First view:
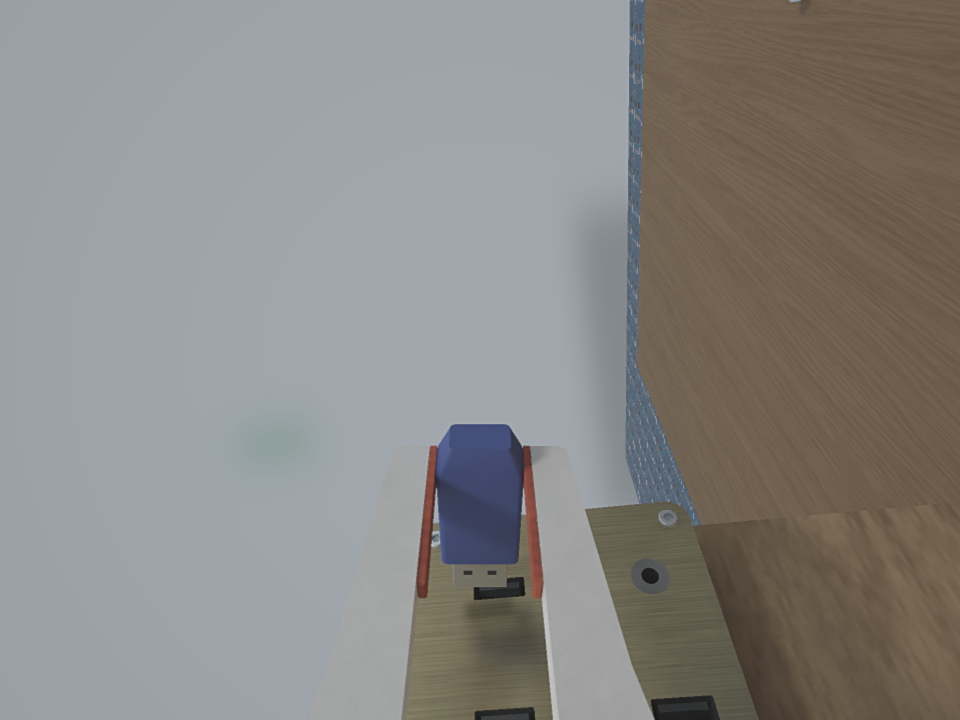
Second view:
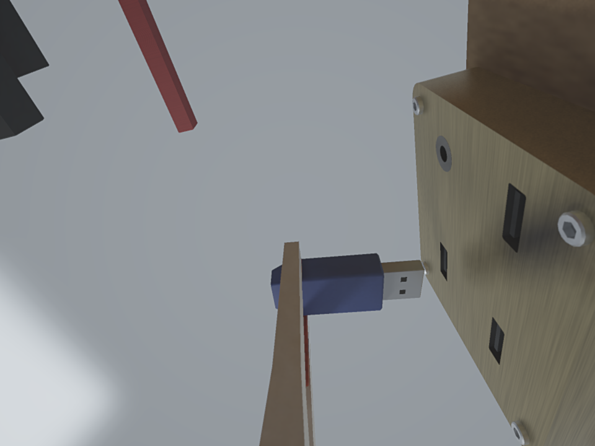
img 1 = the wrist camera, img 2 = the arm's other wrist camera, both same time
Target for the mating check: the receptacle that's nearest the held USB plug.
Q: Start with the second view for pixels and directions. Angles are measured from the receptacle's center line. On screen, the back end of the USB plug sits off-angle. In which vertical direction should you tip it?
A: Down
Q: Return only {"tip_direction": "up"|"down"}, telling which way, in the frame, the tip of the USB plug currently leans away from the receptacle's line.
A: {"tip_direction": "down"}
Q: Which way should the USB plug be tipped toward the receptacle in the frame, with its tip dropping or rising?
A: rising
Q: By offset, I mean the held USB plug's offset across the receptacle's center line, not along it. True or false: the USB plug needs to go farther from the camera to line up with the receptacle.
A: False
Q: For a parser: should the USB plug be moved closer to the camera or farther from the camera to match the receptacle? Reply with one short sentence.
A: It should be moved closer to the camera.
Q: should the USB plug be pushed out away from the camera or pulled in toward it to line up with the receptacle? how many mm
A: pulled in toward the camera, 2 mm
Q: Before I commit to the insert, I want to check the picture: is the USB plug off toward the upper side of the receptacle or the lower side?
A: It's off toward the lower side in the picture.
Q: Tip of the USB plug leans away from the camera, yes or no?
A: Yes
